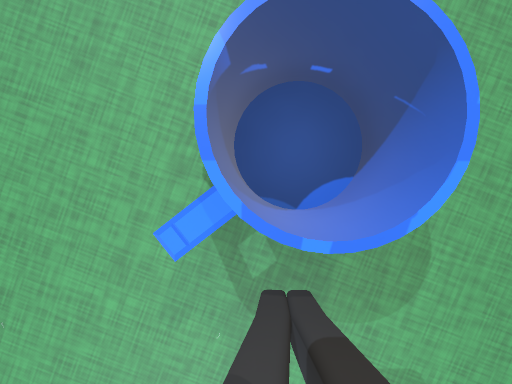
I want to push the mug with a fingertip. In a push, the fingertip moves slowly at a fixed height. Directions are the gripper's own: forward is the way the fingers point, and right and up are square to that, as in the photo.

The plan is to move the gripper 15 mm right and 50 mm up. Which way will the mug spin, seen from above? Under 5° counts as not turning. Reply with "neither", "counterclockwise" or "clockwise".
counterclockwise
